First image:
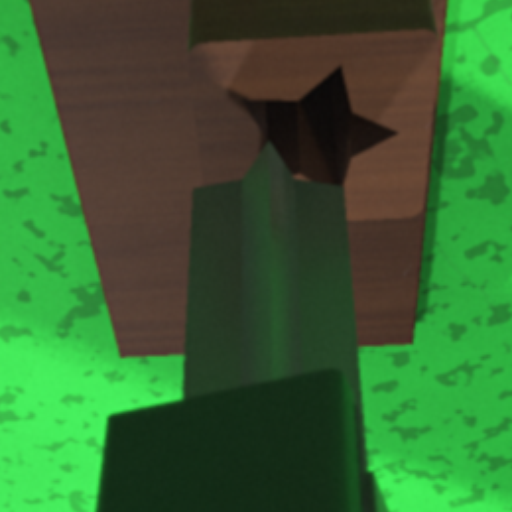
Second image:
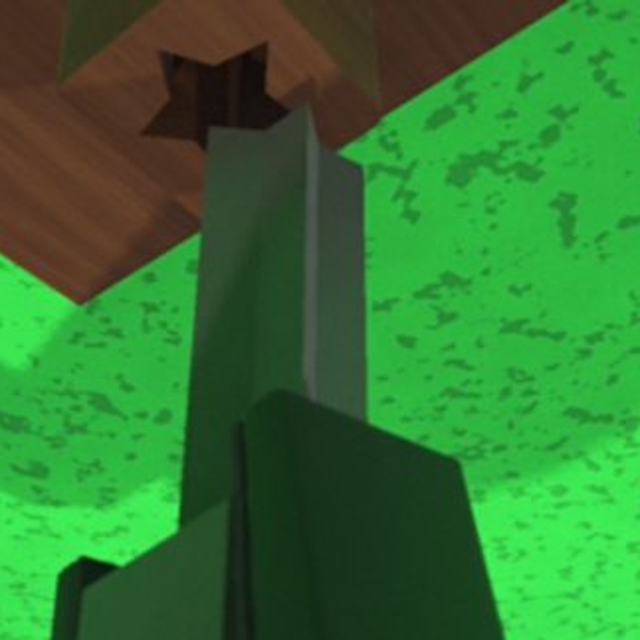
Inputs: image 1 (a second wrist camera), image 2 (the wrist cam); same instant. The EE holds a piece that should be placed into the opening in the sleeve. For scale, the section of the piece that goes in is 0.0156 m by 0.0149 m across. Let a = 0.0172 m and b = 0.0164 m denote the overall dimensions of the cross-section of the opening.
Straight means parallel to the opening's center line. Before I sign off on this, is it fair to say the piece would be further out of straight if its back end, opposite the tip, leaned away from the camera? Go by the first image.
No
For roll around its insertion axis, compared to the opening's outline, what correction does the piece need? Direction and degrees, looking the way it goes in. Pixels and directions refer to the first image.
Clockwise 15°
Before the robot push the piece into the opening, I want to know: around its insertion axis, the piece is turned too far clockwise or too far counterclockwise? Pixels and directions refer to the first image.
Too far counterclockwise
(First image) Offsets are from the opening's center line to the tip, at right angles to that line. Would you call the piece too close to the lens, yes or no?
No
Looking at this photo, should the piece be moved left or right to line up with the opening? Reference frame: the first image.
It should be moved right.
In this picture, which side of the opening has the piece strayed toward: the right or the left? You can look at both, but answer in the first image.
It has strayed toward the left.
